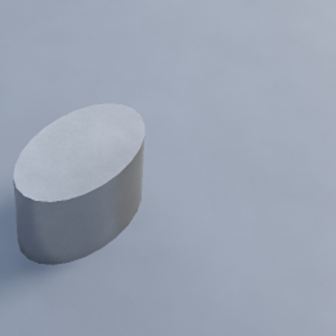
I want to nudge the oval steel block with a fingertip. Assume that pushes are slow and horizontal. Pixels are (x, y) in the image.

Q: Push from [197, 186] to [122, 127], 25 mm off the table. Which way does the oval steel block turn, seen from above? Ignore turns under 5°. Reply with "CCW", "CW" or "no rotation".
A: CCW
